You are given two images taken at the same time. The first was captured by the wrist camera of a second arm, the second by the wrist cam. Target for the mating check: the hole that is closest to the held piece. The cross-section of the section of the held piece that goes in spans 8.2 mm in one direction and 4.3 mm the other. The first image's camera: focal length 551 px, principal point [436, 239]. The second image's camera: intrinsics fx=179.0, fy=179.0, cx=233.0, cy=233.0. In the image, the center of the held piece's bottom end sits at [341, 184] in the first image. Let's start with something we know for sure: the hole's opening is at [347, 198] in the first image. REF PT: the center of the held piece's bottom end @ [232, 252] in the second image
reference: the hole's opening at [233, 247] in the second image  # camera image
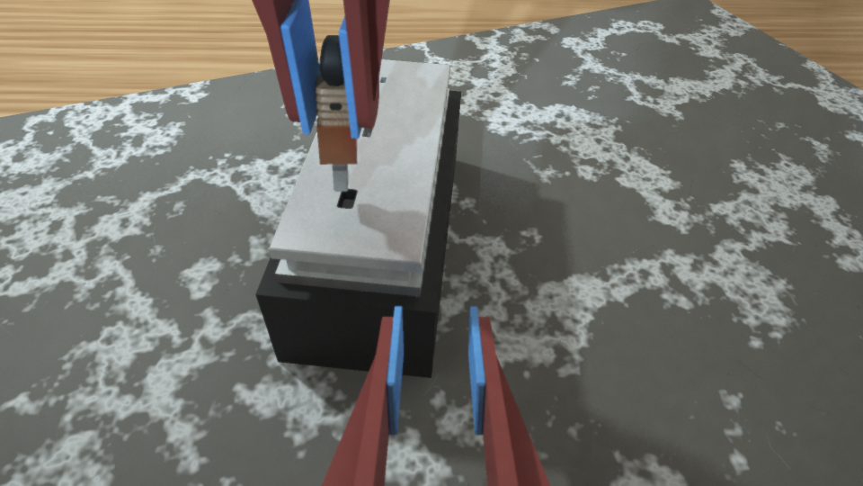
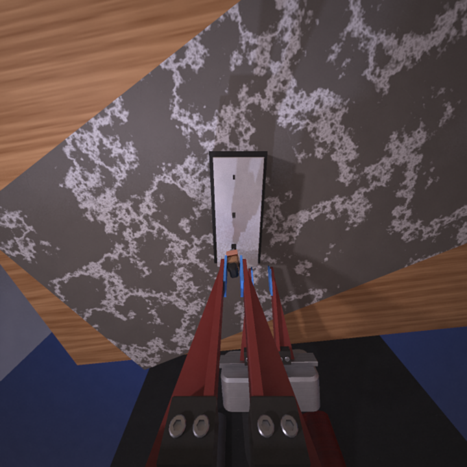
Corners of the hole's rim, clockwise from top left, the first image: [343, 189], [356, 190], [351, 208], [337, 206]
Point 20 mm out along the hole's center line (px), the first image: [341, 148]
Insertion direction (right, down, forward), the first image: [-0.04, 0.68, 0.73]
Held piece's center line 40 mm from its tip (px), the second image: [233, 270]
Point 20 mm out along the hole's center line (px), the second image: [233, 257]
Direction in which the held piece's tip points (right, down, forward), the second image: [-0.01, -0.27, 0.96]
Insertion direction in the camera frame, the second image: [0.00, -0.39, 0.92]
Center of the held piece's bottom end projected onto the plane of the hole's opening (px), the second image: [232, 249]
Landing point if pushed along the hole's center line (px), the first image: [343, 201]
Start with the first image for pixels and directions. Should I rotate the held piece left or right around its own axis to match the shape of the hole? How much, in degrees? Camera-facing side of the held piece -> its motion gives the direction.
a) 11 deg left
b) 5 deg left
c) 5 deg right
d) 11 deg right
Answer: a
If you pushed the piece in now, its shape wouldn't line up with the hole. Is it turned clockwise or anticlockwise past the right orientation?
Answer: It's turned anticlockwise past it.
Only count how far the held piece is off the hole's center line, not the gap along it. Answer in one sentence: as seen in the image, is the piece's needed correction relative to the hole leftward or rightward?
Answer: Its needed correction is rightward.
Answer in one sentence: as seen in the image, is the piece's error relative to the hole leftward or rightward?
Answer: Its error is leftward.
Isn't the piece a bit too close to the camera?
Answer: Yes
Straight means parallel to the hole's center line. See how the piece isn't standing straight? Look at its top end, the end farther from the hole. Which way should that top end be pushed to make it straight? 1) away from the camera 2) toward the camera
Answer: 2
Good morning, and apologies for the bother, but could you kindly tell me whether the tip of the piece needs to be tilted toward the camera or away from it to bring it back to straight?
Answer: Away
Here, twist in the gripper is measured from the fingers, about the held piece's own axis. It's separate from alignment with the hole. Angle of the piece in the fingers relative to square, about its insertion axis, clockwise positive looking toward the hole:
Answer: -11°
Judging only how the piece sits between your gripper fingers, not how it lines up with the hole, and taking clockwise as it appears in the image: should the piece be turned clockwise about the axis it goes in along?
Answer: Yes
